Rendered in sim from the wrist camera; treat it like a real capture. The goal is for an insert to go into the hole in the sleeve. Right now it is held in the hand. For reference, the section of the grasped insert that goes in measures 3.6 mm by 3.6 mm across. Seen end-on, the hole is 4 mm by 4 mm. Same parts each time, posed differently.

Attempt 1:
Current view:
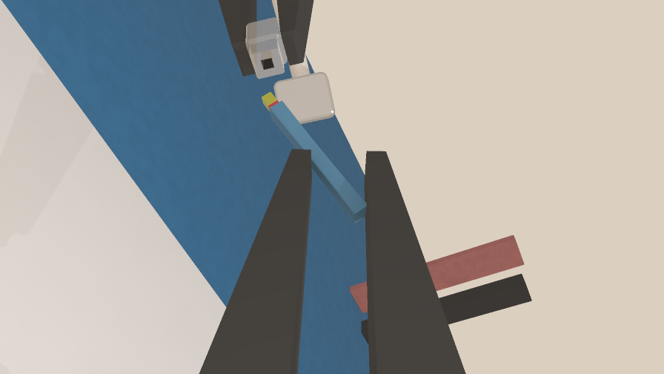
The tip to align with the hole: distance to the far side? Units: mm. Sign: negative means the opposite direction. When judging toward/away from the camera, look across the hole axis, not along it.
4.3
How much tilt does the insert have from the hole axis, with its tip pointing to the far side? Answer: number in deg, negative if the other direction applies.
-17
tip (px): (266, 97)

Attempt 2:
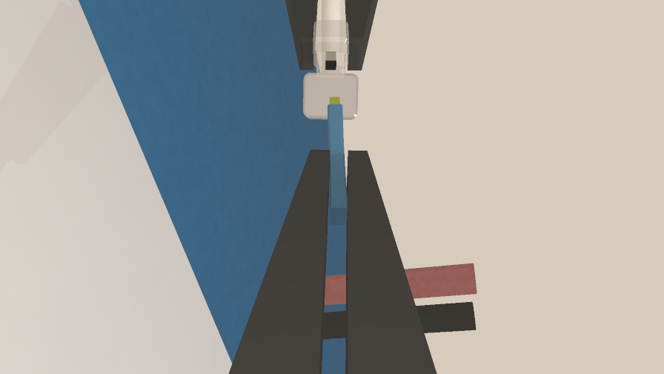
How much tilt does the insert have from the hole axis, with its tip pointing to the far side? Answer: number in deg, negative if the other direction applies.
-3
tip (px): (334, 100)

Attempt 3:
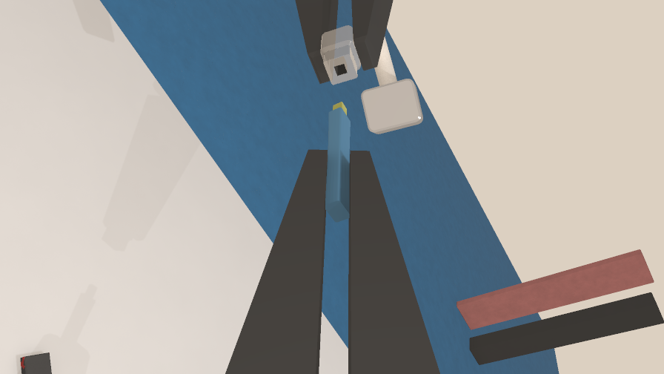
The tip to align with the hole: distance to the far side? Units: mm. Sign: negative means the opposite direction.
0.0
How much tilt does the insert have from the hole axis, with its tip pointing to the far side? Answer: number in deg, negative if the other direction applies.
-1
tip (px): (339, 107)

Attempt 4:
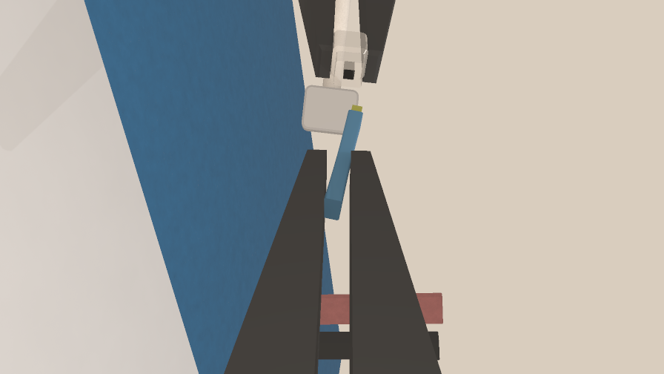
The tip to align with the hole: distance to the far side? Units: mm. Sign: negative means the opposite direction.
-0.5
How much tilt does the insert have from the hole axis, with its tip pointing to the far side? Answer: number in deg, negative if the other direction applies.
2
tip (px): (356, 109)

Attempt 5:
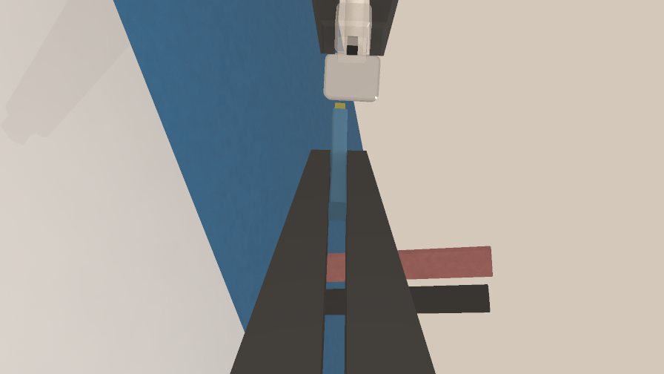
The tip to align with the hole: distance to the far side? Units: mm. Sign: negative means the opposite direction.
-7.7
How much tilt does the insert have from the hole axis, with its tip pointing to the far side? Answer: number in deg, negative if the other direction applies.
5
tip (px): (339, 107)

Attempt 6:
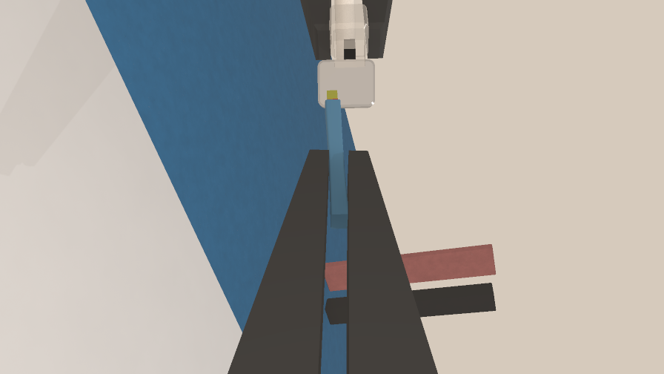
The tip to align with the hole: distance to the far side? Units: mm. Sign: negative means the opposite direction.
-7.9
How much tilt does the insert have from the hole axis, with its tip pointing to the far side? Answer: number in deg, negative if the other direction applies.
-7
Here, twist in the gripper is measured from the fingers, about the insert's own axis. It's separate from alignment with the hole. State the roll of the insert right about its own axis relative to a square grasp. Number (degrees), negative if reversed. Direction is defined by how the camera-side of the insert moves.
0
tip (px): (331, 93)

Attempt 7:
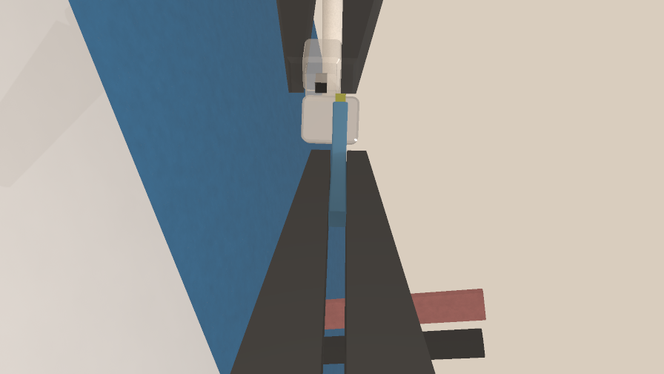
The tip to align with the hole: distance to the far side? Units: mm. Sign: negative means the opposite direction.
-1.9
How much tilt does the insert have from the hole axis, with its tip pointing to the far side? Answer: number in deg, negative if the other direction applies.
-8
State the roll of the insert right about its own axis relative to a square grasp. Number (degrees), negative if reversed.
0
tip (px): (340, 97)

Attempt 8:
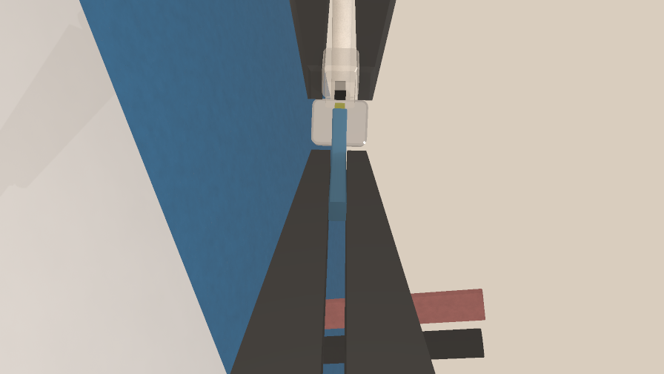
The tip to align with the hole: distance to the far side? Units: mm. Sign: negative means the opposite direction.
0.0
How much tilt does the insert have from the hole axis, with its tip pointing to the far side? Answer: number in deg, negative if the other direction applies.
0
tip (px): (339, 107)
